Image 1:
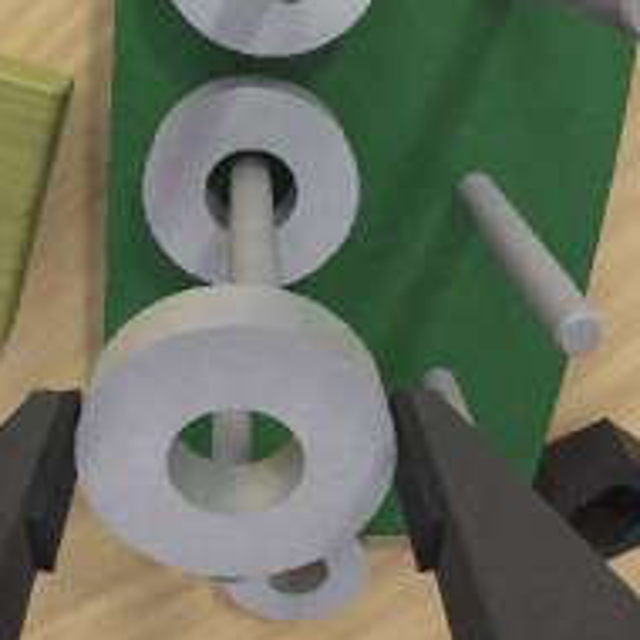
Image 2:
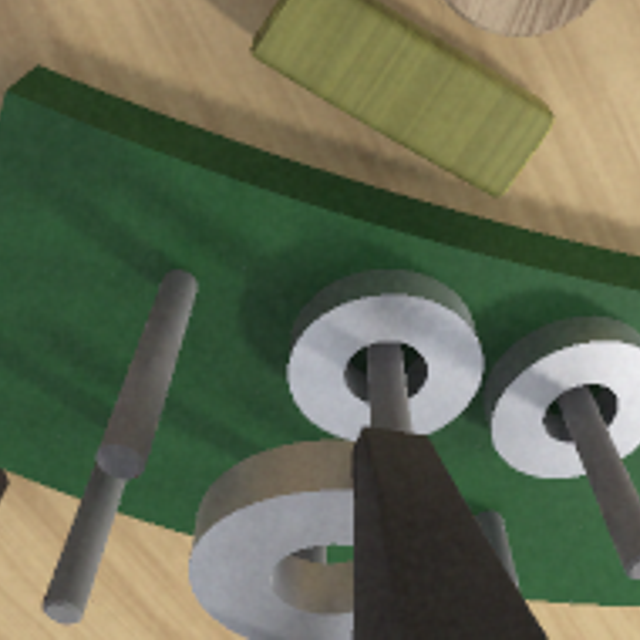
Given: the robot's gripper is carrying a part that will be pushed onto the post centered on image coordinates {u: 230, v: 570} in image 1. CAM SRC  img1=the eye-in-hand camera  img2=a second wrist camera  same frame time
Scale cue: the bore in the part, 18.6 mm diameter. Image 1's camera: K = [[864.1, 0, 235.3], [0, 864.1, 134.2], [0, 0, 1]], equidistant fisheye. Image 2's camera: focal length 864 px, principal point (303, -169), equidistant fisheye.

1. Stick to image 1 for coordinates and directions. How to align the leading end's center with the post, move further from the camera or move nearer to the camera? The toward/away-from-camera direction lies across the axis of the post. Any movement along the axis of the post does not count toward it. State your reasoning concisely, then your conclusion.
Image 1: leading end at (235, 415), post at (230, 570)
Image 2: leading end at (330, 529), post at (119, 465)
Let g be the gap along the axis, d the offset away from image 1's camera, and s the offset to the right in image 1
s ≈ 0.7 mm
In image 1 it looks -22.9 mm out along the axis: 0.71 g + 0.7 d = -22.9
In image 2 it looks 35.7 mm across the axis (right is positive): -1.0 d + 0.04 s = 35.7
Solving: g = 2.9 mm, d = -35.7 mm
Final answer: further
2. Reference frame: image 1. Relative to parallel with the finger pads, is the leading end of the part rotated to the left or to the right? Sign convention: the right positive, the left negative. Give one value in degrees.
0
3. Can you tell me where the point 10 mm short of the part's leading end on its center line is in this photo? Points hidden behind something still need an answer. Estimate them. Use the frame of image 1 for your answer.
(235, 455)
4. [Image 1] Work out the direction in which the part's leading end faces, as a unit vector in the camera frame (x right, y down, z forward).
[0.00, -0.27, 0.96]
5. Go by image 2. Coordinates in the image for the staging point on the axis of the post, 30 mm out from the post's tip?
(76, 593)
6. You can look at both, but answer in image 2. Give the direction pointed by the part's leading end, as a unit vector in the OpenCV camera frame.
[0.01, 0.00, 1.00]
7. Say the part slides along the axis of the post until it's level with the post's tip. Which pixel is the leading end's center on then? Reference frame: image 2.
(330, 518)
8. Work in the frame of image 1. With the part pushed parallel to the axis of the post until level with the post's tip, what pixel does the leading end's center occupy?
(235, 403)
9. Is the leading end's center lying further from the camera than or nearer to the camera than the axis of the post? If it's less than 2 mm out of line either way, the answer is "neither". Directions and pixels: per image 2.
further
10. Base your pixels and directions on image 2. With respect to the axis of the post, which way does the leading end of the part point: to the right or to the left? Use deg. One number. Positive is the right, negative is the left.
-1
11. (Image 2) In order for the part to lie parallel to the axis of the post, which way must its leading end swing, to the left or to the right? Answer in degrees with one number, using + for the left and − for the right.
-1
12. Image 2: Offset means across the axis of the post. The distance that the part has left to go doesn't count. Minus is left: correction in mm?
-35.3 mm
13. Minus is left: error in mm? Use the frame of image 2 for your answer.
35.3 mm
